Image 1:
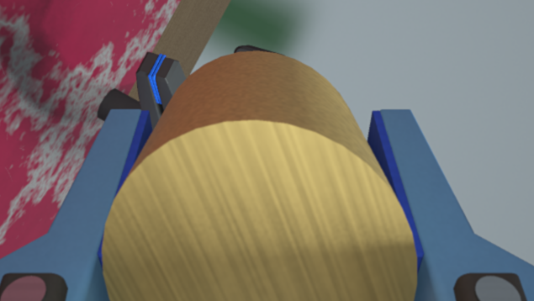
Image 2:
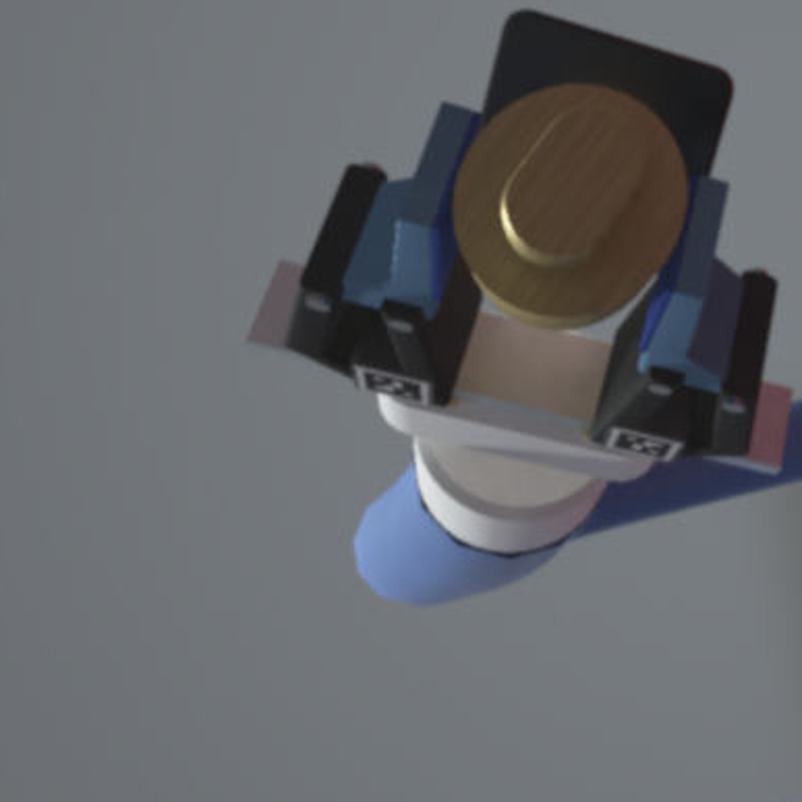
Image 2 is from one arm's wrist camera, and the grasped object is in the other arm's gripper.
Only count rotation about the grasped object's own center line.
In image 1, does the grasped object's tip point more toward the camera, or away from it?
away
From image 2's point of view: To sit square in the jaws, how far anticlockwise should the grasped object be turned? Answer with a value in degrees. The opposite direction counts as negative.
20
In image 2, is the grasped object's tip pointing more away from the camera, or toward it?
toward
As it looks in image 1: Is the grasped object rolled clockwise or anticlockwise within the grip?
anticlockwise
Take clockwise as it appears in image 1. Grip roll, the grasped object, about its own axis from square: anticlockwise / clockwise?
anticlockwise
